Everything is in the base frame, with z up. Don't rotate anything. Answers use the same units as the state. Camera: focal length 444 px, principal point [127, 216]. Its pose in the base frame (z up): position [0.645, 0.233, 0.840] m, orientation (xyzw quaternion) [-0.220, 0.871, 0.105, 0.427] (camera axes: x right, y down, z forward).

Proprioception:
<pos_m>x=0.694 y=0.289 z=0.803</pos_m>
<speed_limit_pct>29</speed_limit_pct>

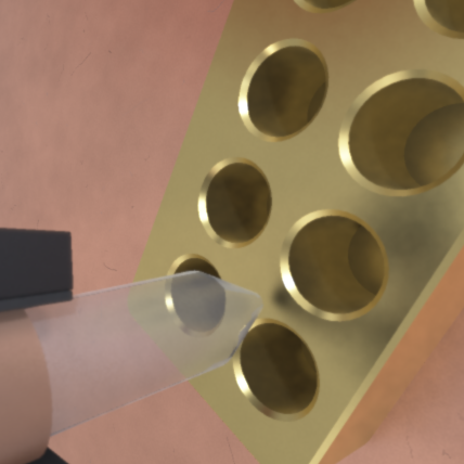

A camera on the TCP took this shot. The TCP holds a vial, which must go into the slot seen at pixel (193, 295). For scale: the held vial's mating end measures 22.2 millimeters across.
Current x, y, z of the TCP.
x=0.694 y=0.289 z=0.803

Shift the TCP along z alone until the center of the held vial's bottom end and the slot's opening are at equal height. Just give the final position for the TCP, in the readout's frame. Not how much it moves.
x=0.694 y=0.289 z=0.797
